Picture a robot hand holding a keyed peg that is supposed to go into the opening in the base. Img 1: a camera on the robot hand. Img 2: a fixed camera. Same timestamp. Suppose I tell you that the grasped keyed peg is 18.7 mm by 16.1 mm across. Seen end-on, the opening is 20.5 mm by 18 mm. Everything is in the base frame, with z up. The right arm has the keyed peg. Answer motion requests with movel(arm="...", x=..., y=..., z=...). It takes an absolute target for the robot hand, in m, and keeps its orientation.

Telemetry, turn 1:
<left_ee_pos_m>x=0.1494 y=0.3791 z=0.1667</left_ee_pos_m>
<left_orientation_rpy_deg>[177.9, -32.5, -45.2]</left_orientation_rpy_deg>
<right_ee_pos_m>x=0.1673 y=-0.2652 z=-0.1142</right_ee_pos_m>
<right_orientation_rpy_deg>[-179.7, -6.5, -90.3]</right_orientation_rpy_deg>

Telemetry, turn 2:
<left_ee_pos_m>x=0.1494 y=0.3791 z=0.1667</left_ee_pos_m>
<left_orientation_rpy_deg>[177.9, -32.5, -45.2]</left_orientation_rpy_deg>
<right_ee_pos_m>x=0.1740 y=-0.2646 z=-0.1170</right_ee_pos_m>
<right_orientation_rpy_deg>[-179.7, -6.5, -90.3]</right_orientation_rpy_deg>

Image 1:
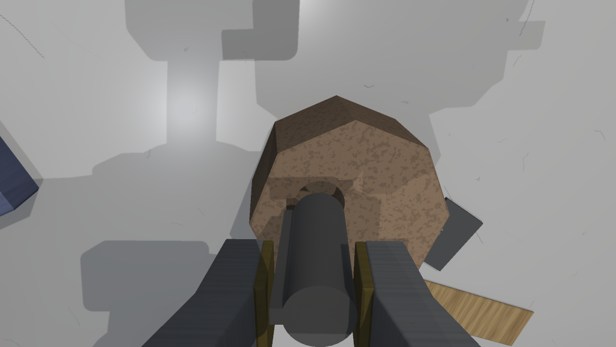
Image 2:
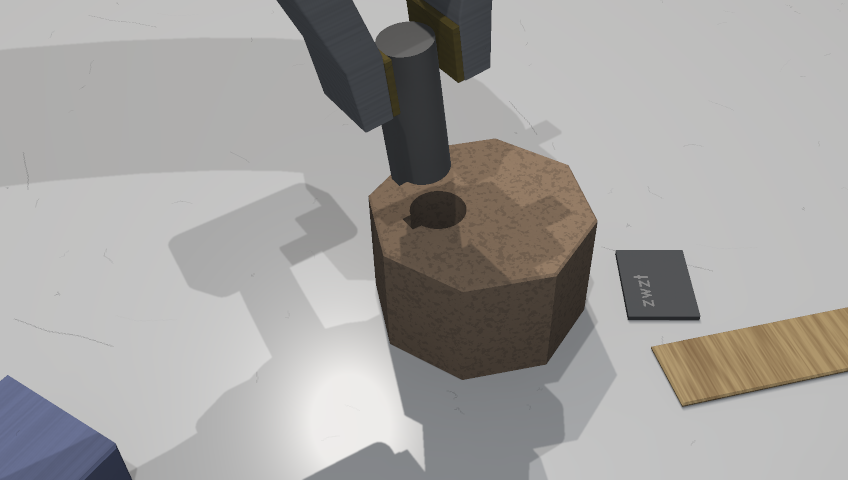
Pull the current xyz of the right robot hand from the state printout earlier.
x=0.1740 y=-0.2646 z=-0.1170
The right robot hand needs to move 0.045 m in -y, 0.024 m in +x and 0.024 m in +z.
movel(arm="right", x=0.1980, y=-0.3096, z=-0.0930)
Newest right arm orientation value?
[-179.7, -6.5, -90.3]
